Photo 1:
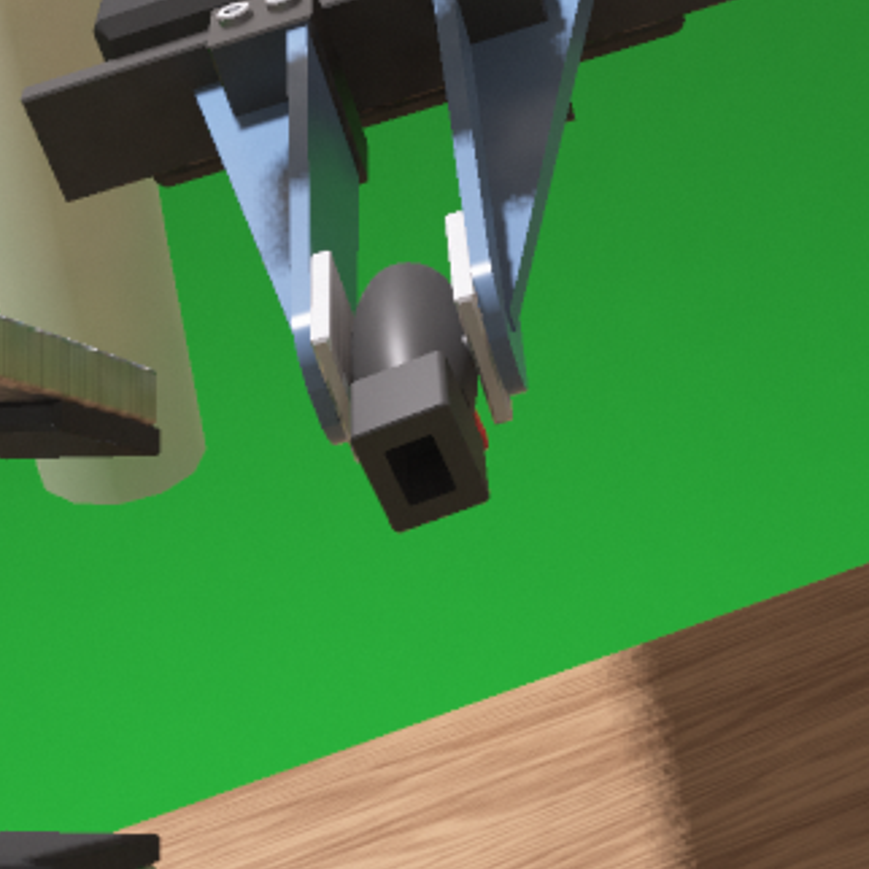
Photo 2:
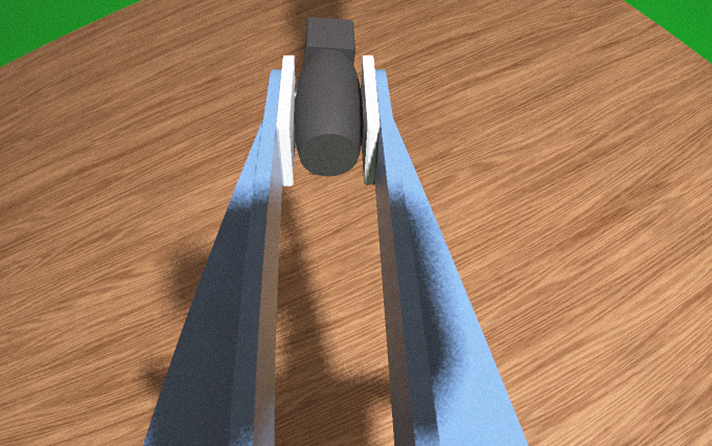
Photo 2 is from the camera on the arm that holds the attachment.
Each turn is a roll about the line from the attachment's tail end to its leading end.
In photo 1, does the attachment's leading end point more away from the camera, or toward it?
toward

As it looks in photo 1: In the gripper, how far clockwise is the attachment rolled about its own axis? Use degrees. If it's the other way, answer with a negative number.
-5
